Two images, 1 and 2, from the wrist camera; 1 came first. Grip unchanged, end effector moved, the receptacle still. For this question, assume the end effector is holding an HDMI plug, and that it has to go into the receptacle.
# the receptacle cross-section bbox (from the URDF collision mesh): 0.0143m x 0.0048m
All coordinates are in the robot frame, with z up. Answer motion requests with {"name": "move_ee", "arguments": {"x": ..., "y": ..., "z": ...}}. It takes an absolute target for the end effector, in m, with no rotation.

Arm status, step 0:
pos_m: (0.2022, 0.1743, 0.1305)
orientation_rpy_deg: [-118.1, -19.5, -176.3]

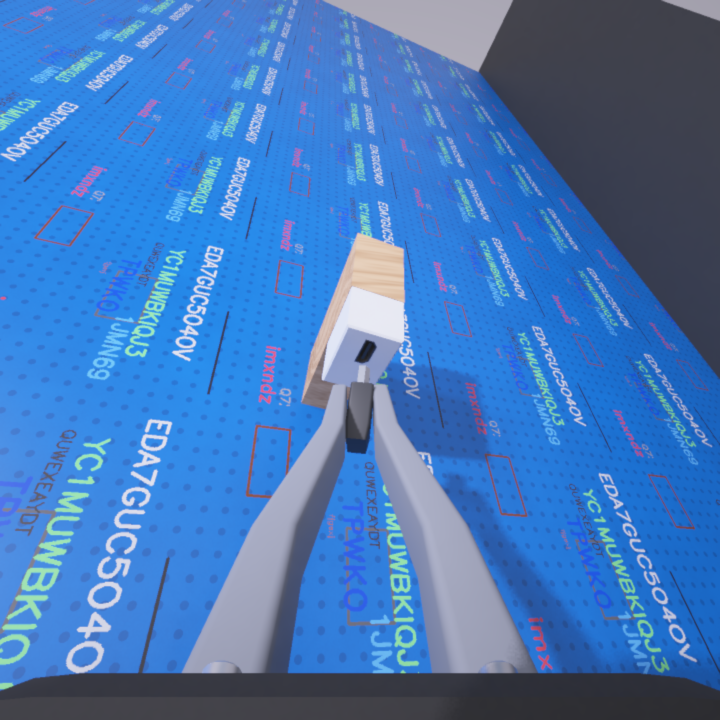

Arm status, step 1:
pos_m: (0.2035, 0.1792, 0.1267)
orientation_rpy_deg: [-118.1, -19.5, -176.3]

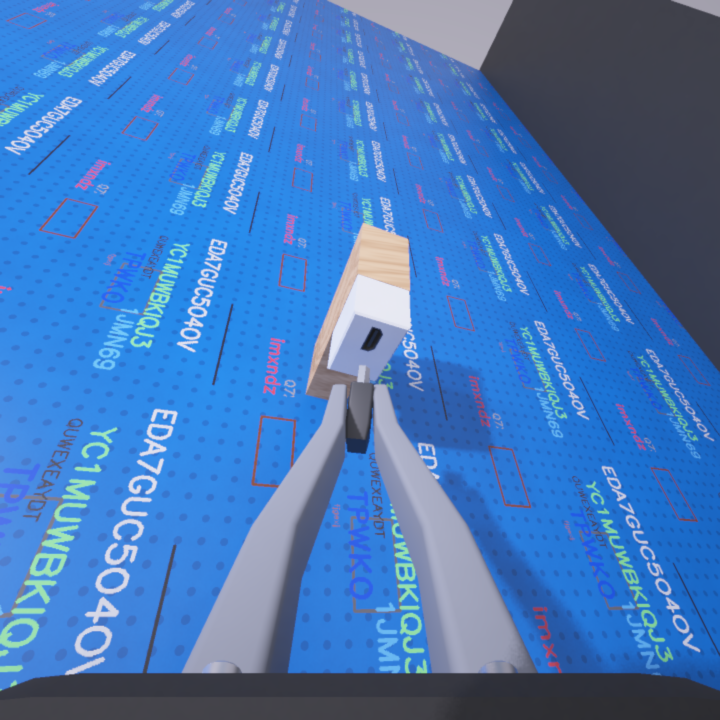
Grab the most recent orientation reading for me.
[-118.1, -19.5, -176.3]

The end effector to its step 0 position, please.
{"name": "move_ee", "arguments": {"x": 0.2022, "y": 0.1743, "z": 0.1305}}

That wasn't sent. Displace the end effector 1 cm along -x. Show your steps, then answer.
Now at (0.2035, 0.1792, 0.1267)
Move by (-0.0100, 0.0000, 0.0000)
x: 0.2035 - 0.0100 = 0.1935
y: 0.1792 + 0.0000 = 0.1792
z: 0.1267 + 0.0000 = 0.1267
=> {"name": "move_ee", "arguments": {"x": 0.1935, "y": 0.1792, "z": 0.1267}}
